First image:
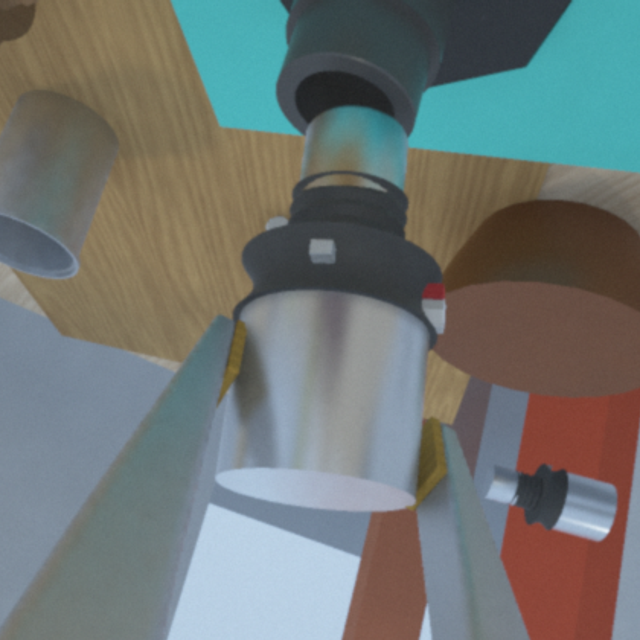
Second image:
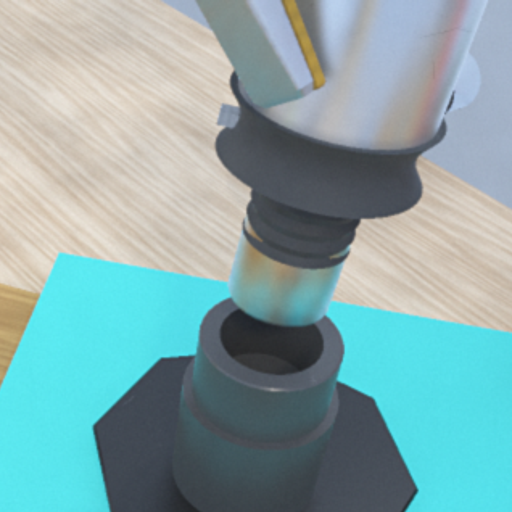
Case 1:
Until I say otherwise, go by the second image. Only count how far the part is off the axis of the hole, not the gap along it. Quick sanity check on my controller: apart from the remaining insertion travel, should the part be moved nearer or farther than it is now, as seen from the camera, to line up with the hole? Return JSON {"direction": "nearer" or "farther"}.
{"direction": "nearer"}
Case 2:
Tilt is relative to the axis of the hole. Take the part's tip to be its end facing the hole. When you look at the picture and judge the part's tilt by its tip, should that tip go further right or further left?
The tip should go further right.
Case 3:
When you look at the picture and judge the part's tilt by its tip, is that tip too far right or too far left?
The tip is too far left.
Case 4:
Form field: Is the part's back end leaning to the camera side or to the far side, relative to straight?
The back end leans 7° to the far side.
